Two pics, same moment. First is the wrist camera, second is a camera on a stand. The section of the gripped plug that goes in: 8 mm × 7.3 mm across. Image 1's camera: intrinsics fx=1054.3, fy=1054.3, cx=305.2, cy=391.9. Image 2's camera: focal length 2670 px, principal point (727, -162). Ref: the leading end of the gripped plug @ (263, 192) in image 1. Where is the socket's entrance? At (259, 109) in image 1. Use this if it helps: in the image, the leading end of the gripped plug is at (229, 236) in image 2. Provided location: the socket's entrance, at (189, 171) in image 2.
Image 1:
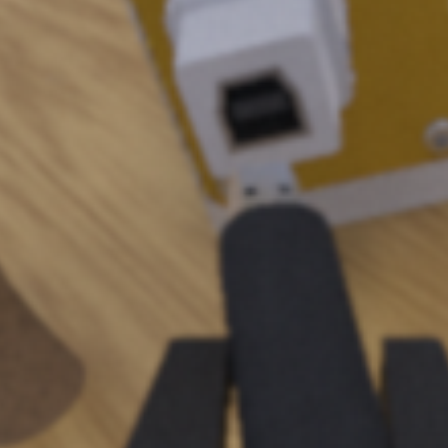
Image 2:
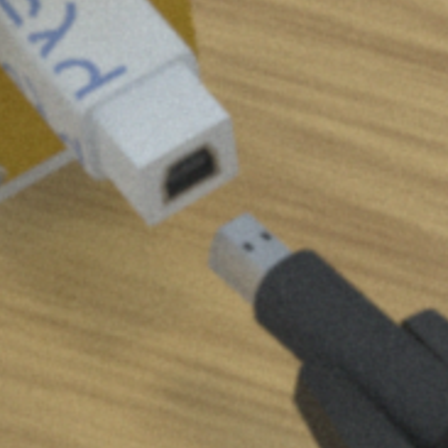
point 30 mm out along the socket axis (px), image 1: (253, 269)
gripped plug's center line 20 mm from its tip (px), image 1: (284, 300)
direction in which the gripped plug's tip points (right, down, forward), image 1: [-0.13, -0.67, 0.73]
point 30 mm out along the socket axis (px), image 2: (301, 305)
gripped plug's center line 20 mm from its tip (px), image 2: (318, 316)
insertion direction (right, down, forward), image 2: [-0.64, -0.59, 0.49]
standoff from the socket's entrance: 11 mm
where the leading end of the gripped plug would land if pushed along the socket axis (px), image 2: (189, 188)
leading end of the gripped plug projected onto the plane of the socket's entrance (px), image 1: (264, 139)
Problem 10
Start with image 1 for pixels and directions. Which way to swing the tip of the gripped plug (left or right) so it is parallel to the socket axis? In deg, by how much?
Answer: 7° right
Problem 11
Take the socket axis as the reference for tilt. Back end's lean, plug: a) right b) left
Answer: a
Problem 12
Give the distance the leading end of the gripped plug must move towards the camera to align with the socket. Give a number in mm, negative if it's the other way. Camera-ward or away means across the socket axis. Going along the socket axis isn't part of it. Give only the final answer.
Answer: 4
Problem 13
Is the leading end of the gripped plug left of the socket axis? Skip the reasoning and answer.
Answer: no
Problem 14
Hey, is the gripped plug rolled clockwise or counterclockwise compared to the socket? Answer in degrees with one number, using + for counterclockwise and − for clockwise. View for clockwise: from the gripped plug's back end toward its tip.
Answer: -15
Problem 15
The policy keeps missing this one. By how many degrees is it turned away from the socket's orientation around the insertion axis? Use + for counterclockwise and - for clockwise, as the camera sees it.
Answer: -15°
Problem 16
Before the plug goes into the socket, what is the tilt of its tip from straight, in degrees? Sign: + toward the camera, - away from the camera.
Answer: -3°
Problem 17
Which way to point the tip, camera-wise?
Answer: Toward the camera.
